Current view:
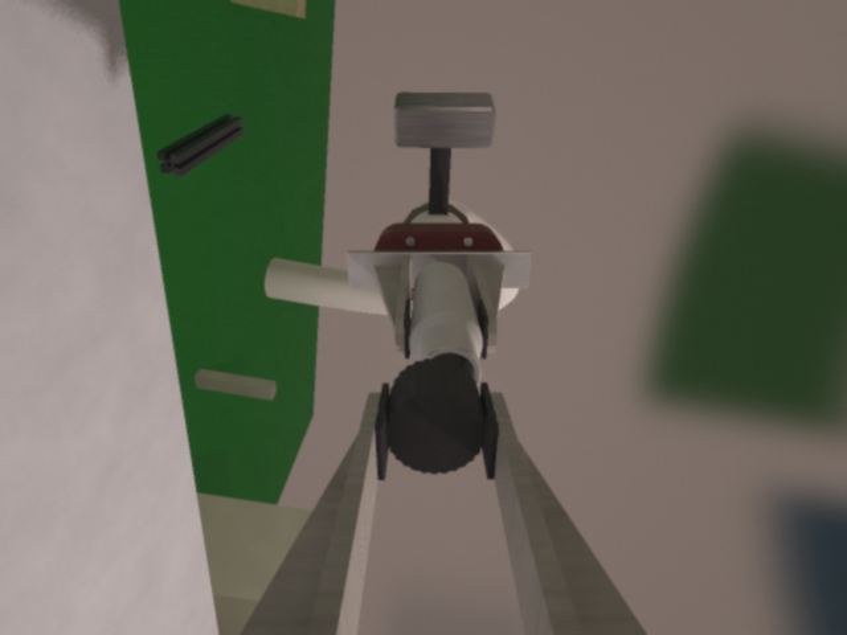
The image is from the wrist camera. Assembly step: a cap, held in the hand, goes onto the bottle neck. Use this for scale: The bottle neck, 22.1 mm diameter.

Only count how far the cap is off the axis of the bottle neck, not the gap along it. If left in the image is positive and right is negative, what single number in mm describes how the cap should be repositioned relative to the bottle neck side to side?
-5.2 mm
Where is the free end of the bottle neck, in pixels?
x=449, y=376
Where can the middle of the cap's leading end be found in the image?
x=434, y=397
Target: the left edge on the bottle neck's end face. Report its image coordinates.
x=418, y=378
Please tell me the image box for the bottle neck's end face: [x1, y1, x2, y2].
[418, 348, 479, 401]
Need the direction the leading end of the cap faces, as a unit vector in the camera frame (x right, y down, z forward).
[-0.02, -0.40, 0.92]
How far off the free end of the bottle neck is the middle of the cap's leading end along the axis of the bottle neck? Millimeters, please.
13.0 mm
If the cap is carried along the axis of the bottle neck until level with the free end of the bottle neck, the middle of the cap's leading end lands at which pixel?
x=433, y=375
